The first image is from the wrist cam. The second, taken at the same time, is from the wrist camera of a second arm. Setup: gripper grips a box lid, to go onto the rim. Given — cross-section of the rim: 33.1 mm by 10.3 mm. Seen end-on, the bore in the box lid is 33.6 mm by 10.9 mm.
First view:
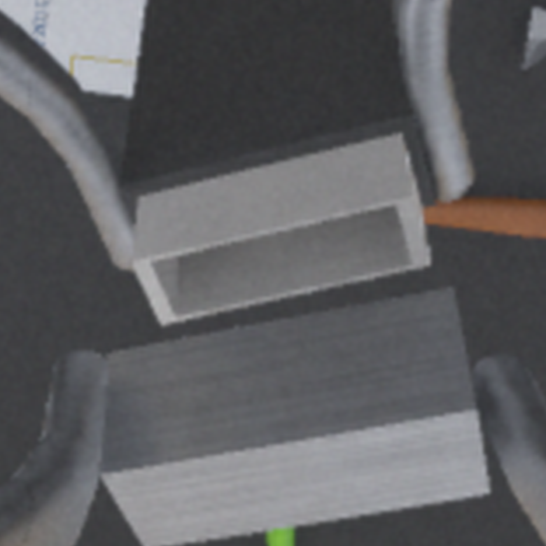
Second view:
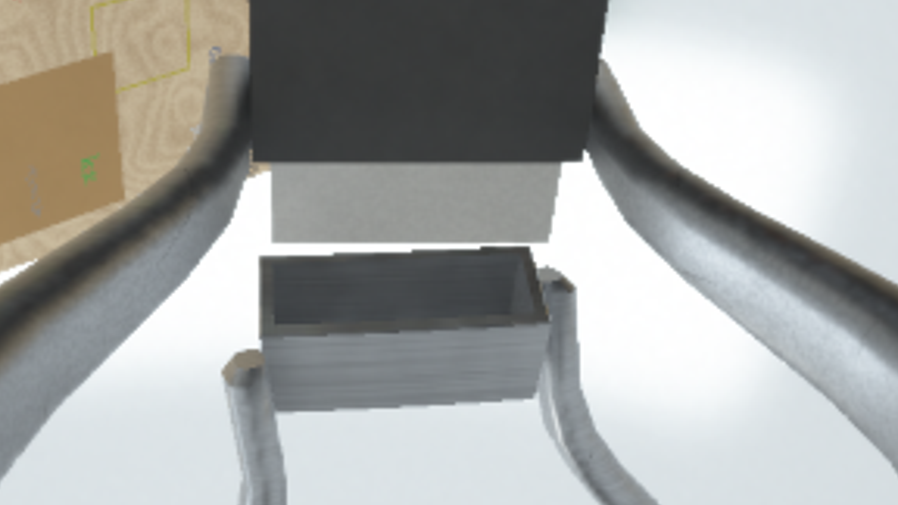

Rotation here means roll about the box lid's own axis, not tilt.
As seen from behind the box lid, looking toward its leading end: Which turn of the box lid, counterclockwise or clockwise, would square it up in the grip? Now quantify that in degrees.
17° clockwise
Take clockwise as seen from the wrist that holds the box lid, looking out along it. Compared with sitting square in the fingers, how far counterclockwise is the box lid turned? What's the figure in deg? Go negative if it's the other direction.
17
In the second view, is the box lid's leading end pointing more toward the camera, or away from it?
toward
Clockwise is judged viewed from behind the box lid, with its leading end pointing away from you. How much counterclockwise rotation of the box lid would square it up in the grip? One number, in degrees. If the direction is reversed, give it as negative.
-17
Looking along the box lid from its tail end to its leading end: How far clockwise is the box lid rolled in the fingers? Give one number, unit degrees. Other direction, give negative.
-17
